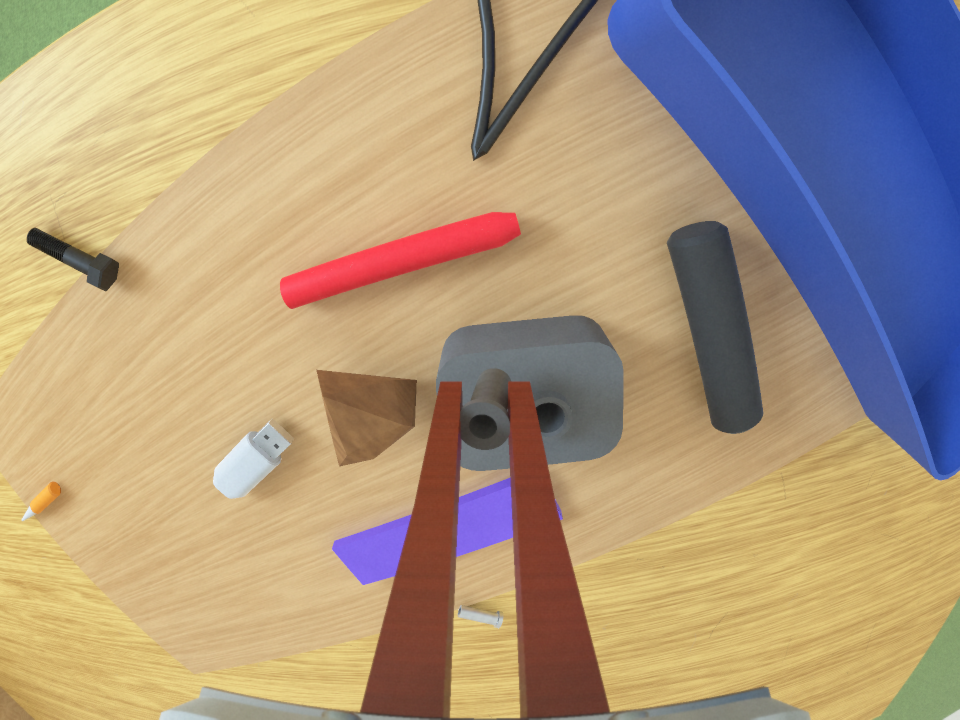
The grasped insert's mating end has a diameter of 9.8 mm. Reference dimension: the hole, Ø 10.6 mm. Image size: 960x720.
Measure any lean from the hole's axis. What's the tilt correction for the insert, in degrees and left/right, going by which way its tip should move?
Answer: 7° left
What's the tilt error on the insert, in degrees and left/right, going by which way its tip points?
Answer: 7° right
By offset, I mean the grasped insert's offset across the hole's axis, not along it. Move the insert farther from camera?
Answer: Yes
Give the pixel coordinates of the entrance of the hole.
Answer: [547, 419]
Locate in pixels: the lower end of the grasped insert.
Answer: [494, 384]
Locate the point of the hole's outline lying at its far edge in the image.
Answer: [549, 434]
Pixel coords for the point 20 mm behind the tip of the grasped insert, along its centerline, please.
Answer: [485, 418]
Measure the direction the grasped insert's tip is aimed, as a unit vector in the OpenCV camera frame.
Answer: [0.13, -0.39, 0.91]
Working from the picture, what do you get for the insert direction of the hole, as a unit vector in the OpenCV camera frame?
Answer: [0.00, -0.40, 0.92]
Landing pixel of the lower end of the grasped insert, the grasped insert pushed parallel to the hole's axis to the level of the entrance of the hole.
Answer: [494, 375]
